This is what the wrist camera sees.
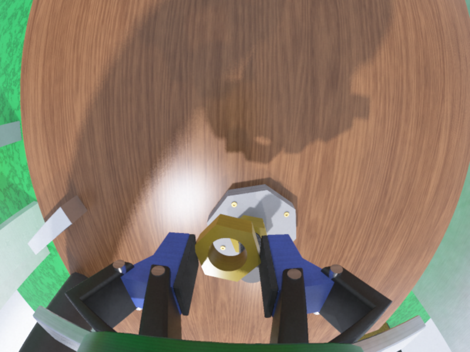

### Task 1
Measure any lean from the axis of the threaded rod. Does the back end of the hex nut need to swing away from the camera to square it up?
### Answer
Yes
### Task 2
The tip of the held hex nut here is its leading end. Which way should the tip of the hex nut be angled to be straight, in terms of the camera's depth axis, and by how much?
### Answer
Toward the camera, 11.4°
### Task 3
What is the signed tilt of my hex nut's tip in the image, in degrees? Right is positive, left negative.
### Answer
2.6°
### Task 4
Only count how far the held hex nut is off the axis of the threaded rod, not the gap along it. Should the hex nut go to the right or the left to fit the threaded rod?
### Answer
It should go to the right.
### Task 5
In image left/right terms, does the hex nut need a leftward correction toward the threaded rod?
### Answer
No
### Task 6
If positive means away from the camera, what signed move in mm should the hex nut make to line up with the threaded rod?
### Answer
+30.3 mm
